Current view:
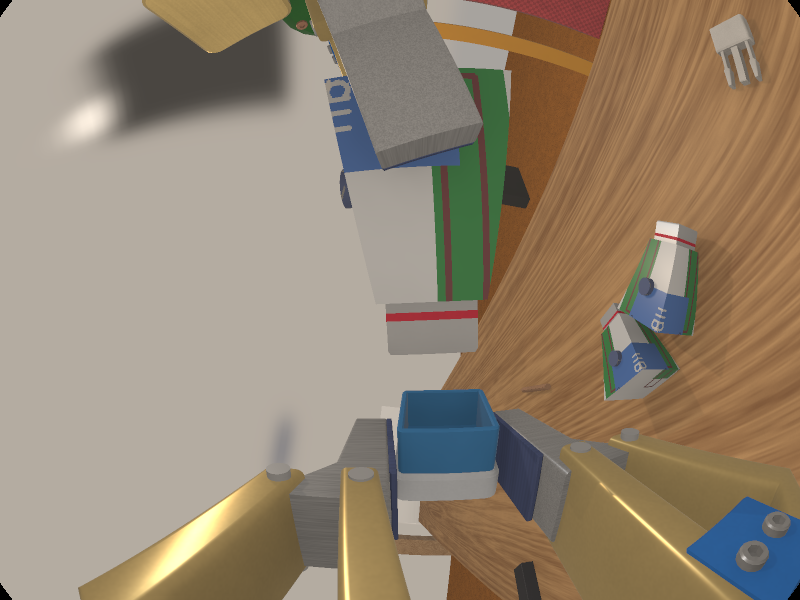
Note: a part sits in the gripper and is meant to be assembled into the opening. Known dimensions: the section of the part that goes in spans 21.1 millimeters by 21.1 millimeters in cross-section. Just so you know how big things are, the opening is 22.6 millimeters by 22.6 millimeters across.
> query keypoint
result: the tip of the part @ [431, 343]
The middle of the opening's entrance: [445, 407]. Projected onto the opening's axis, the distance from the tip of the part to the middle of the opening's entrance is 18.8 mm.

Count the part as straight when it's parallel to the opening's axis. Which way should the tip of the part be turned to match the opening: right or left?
Left
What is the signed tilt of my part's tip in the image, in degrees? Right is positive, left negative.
2°
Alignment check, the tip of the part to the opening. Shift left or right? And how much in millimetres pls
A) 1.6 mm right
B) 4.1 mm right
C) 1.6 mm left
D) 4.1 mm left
B
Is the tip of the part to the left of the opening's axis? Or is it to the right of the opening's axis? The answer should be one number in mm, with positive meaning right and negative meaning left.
-4.1
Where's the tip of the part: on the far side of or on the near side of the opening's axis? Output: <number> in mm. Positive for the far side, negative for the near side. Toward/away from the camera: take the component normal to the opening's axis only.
0.8
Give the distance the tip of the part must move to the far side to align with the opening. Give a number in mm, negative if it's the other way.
-0.8
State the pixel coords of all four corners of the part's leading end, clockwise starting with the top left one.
[397, 335], [463, 333], [475, 351], [390, 355]
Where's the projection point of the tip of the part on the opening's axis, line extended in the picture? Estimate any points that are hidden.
[447, 343]
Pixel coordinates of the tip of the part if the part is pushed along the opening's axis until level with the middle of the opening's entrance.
[431, 406]
